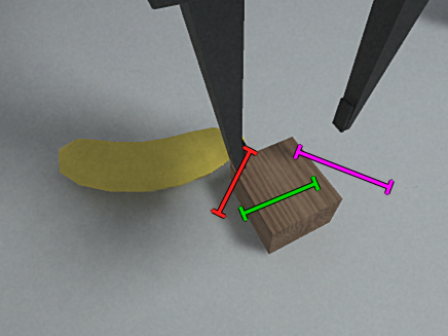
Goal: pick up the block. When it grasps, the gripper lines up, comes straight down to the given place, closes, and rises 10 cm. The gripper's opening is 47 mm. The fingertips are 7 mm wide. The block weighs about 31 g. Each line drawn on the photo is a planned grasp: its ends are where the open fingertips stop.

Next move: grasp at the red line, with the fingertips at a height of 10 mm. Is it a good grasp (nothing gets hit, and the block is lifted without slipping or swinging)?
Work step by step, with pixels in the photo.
Open fingertips: [218, 213] and [250, 150]
Way in: clear.
The fingers overlap it by 17 mm from their tips.
They meet a corner or a slope.
That's too steep for friction to hold.
Answer: No.
